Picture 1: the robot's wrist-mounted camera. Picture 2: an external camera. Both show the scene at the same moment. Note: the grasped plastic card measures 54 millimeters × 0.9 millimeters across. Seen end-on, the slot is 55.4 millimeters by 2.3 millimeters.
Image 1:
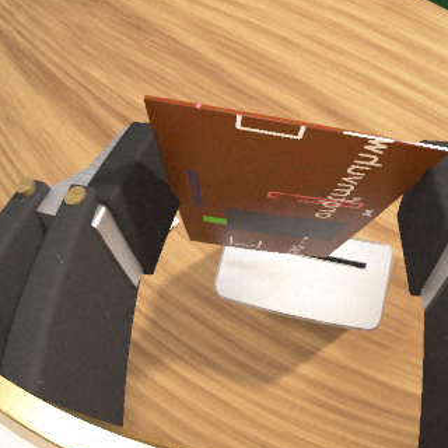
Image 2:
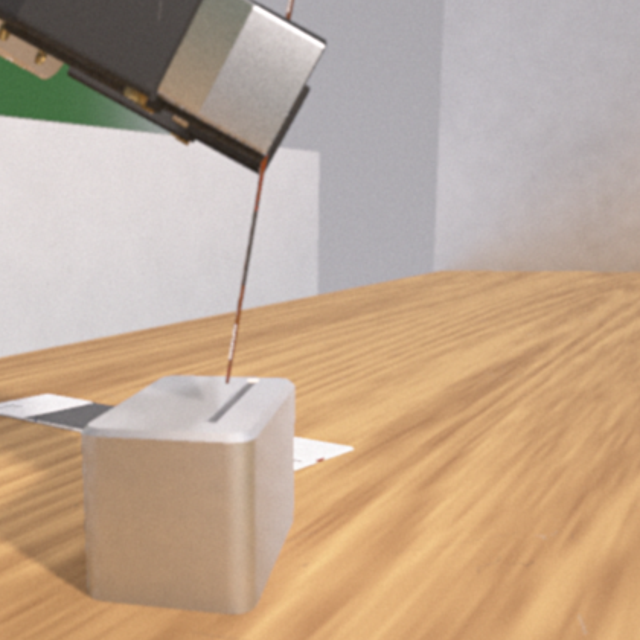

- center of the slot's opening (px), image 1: (300, 253)
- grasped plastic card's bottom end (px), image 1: (259, 249)
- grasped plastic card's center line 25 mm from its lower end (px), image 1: (265, 232)
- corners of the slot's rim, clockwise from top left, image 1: (238, 234), (365, 263), (364, 268), (237, 239)
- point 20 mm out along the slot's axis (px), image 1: (299, 249)
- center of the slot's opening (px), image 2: (233, 398)
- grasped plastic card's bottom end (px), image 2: (232, 345)
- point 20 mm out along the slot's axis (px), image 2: (233, 319)
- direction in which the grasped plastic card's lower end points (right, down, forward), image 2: [-0.11, 0.90, 0.42]
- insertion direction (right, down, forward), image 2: [0.03, 0.98, 0.20]
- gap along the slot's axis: 11 mm
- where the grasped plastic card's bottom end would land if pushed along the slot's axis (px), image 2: (232, 387)
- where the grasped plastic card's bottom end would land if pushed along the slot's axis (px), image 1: (262, 251)

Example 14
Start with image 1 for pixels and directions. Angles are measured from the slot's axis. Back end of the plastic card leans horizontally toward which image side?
Right

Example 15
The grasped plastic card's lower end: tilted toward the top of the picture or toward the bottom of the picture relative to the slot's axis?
down

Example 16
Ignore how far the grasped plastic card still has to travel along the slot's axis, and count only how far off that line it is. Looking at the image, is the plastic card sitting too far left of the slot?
Yes

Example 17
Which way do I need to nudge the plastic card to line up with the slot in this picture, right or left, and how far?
Right, 16 mm

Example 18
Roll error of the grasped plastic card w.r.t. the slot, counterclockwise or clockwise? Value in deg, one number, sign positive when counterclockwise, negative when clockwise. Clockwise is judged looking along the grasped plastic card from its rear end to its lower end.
+9.3

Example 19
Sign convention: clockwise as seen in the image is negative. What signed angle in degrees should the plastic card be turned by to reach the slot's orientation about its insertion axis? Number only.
-9.3
